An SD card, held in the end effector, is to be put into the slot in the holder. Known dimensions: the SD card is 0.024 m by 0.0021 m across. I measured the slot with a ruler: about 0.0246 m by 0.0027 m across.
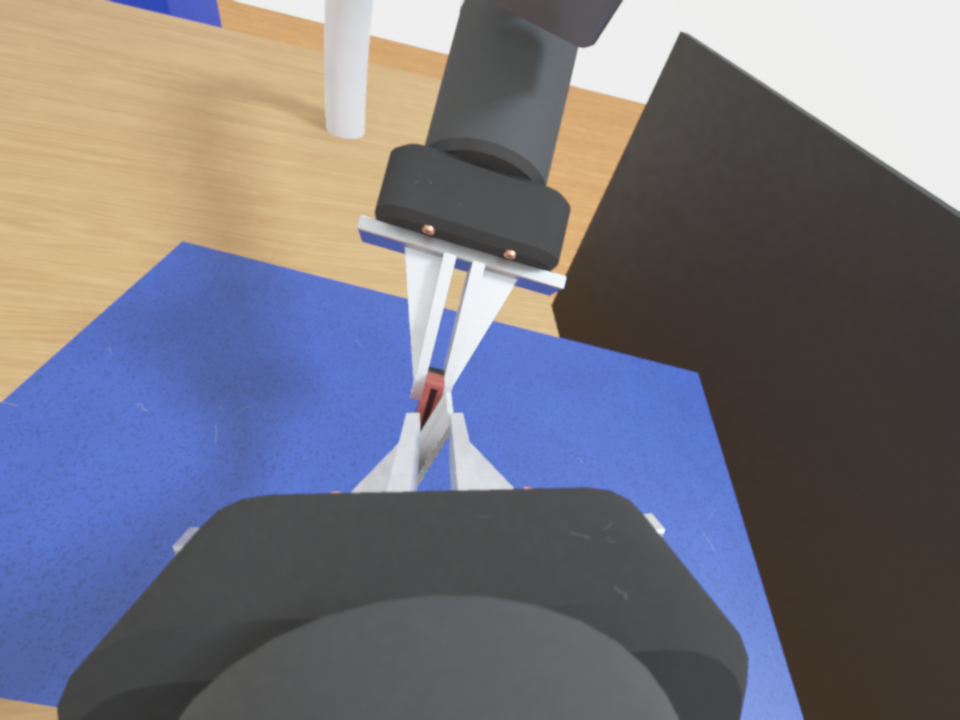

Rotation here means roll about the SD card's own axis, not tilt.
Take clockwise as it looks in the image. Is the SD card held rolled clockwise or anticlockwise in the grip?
Clockwise

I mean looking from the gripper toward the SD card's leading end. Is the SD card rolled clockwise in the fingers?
Yes

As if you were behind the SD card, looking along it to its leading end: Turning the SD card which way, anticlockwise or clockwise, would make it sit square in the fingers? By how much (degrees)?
Anticlockwise, 30 degrees

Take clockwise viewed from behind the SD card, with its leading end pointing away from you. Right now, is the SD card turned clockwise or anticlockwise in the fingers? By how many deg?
Clockwise, 30 degrees
